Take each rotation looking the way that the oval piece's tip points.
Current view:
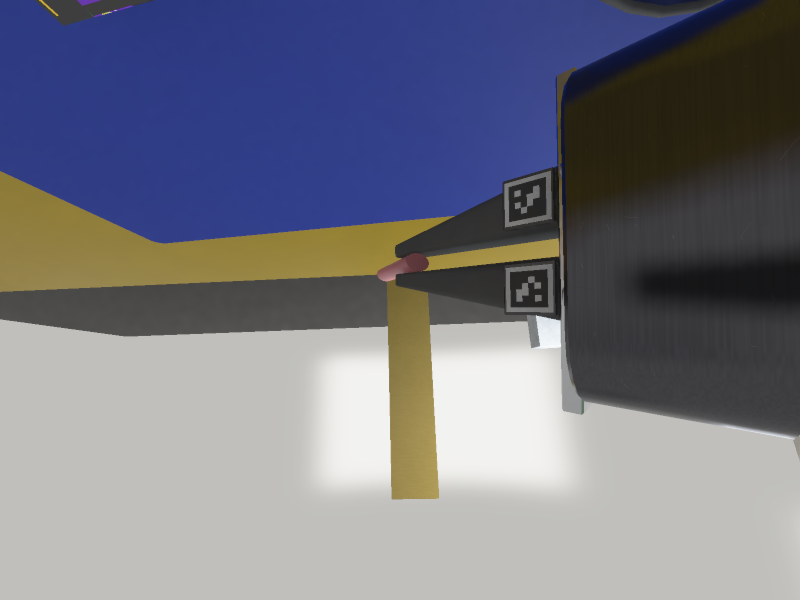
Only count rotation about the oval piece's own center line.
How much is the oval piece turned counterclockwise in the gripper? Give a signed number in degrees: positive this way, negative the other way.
-10.5
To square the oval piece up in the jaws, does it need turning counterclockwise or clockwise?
Counterclockwise
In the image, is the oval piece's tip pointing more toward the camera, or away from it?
Away
